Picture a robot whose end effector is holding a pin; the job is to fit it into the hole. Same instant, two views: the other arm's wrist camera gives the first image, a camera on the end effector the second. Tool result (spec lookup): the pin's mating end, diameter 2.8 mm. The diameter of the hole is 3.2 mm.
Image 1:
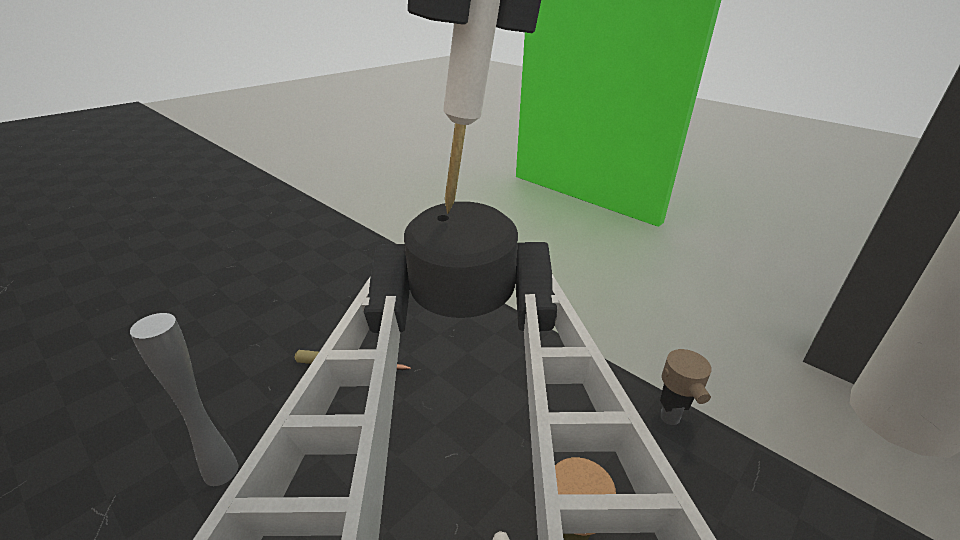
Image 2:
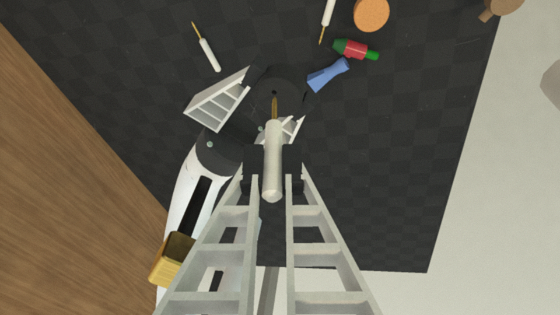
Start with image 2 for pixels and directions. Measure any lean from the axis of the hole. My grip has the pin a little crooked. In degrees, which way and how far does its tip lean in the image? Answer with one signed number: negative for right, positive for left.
11°
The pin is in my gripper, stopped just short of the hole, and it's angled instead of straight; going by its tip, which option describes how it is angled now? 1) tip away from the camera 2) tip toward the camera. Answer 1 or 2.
1
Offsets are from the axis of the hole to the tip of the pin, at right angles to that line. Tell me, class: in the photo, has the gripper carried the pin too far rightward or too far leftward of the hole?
It has carried it too far rightward.
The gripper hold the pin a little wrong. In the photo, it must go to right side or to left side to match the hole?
Left side
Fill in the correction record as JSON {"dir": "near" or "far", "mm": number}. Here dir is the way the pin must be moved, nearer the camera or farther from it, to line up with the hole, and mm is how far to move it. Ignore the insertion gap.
{"dir": "near", "mm": 1.1}
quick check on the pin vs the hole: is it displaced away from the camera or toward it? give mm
away from the camera, 1.1 mm
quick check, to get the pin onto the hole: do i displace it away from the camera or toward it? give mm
toward the camera, 1.1 mm
